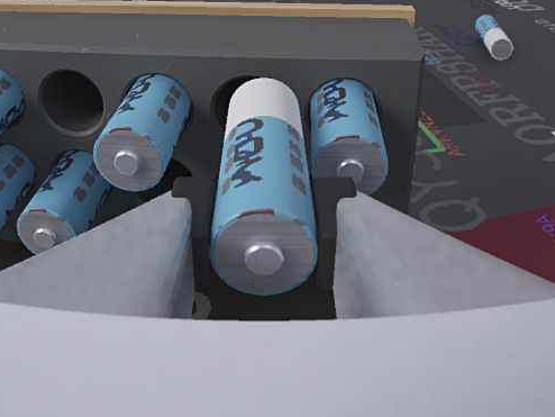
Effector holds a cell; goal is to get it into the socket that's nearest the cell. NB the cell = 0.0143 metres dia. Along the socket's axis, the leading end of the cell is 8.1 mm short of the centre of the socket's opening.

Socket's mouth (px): (248, 111)
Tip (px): (264, 110)
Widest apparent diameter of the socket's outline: 71 px
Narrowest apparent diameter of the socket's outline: 63 px
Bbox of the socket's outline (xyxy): [213, 79, 284, 142]
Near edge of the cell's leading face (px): (270, 77)
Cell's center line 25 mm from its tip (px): (264, 167)
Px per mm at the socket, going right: 4.6
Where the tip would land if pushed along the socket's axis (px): (266, 94)
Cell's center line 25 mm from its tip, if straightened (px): (253, 173)

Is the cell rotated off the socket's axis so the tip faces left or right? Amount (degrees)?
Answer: 3.3° left

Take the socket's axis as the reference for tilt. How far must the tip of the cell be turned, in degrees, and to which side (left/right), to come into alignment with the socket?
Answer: 3.3 degrees, right

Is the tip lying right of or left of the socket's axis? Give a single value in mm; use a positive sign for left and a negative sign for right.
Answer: -3

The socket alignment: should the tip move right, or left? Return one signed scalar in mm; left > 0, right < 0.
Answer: 3

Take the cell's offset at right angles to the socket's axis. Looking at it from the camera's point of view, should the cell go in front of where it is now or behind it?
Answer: behind

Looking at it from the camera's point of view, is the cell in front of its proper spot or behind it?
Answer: front

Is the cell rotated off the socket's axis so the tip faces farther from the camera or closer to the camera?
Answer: Farther

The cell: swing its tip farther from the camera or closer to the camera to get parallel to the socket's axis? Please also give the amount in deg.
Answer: 3.5° closer
